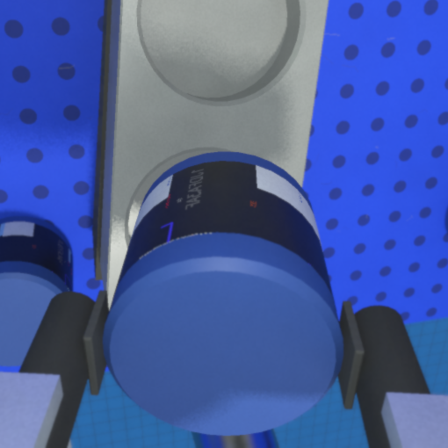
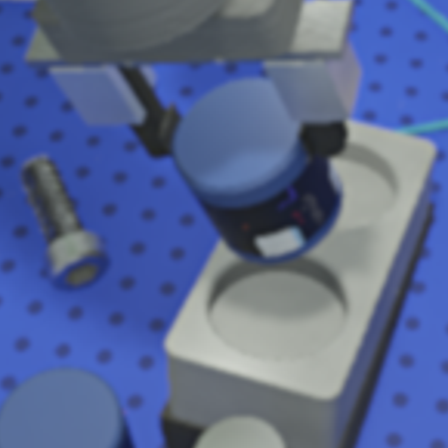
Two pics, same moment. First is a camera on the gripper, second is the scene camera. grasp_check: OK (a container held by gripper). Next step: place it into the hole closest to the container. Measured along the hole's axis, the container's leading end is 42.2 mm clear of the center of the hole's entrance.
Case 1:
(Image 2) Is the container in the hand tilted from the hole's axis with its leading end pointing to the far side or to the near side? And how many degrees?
9° to the far side
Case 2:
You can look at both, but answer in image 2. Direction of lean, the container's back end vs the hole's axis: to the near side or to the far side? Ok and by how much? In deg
9° to the near side
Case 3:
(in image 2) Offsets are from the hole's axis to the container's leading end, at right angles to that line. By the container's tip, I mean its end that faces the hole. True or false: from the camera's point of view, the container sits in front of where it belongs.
False
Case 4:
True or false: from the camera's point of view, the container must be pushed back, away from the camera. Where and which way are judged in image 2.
False
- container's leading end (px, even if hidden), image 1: (225, 228)
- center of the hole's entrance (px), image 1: (204, 225)
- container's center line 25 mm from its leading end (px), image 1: (224, 278)
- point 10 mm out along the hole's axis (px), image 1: (210, 234)
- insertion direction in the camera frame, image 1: [-0.22, -0.27, 0.94]
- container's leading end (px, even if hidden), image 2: (281, 209)
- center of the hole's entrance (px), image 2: (278, 301)
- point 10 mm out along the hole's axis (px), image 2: (278, 286)
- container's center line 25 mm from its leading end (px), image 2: (262, 175)
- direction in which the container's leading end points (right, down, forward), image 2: [0.24, 0.59, 0.77]
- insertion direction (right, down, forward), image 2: [-0.08, 0.73, 0.67]
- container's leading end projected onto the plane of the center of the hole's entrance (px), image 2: (279, 276)
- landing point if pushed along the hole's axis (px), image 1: (196, 192)
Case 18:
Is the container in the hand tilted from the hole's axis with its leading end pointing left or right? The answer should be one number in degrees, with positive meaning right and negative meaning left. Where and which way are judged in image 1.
16
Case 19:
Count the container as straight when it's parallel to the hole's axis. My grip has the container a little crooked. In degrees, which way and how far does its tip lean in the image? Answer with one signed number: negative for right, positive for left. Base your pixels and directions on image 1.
-16°
